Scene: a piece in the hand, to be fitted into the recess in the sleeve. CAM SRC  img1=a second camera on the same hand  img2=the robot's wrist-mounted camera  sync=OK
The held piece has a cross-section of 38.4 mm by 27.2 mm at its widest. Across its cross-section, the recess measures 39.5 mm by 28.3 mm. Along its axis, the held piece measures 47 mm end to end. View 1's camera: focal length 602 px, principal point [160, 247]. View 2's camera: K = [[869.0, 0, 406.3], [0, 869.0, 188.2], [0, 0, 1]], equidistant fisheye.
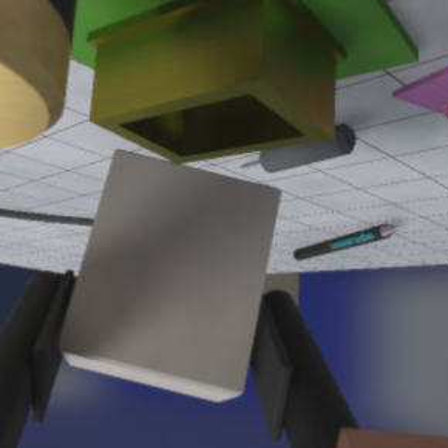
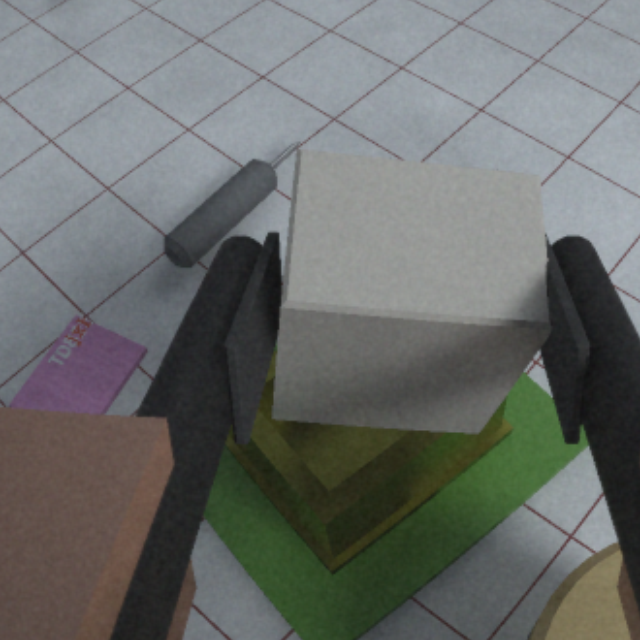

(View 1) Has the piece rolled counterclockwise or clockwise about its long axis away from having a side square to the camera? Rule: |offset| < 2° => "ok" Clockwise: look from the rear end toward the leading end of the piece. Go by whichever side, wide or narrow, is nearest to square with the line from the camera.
ok
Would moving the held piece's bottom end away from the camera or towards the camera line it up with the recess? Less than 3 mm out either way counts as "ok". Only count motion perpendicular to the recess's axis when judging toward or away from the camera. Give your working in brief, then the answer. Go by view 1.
View 1: leading end at [192, 190], recess at [211, 130]
View 2: leading end at [378, 362], recess at [361, 388]
Let g be the gap along the axis, d the offset away from view 1's camera, and s the offset to the right in view 1
s ≈ -3.6 mm
In view 1 it looks 14.7 mm out along the axis: 0.93 g + 0.36 d = 14.7
In view 2 it looks 4.8 mm out along the axis: 0.49 g + 0.87 d + 0.01 s = 4.8
Solving: g = 17.5 mm, d = -4.3 mm
So: Away
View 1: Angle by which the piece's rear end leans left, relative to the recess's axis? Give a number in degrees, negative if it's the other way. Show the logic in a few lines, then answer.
Leading end at [192, 190]
30 mm back along its center line: [163, 307]
If it were straight, that would be at [183, 312]
The difference has a component of 19.4 px left
At about 4.29 px/mm, that's 19.4 / 4.29 = 4.5 mm
Its rear end leans asin(4.5 / 30) = 9° that way, so its leading end points right
So: 9
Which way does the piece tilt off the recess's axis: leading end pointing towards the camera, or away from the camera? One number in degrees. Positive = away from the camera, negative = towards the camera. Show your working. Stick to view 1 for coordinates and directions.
If it were straight, the piece would be seen about 75° from end-on
It's seen about 67° from end-on
Its rear end leans 75 - 67 = 8° towards the camera, so its leading end points away from the camera
So: 8
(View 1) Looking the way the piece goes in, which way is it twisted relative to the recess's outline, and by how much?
Clockwise, 41°
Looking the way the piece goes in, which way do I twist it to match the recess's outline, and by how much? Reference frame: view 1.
Counterclockwise, 41°
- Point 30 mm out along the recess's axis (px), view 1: [203, 245]
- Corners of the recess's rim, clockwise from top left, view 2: [246, 395], [390, 297], [476, 379], [329, 491]
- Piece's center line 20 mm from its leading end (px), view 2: [393, 315]
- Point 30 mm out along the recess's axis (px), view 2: [354, 307]
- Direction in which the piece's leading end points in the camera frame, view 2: [-0.16, 0.57, 0.81]
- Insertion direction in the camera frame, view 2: [0.00, 0.68, 0.74]
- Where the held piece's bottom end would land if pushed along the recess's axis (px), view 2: [380, 405]
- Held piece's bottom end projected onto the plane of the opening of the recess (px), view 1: [197, 123]
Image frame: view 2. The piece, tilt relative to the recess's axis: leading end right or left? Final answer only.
Left
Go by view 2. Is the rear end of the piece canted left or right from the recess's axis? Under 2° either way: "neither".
Right
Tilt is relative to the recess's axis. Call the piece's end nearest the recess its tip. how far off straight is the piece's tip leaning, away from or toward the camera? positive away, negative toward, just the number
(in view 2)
+8°
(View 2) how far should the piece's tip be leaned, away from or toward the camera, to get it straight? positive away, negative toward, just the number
-8°
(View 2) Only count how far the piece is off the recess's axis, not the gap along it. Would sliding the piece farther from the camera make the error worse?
No
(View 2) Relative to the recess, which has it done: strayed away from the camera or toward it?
toward
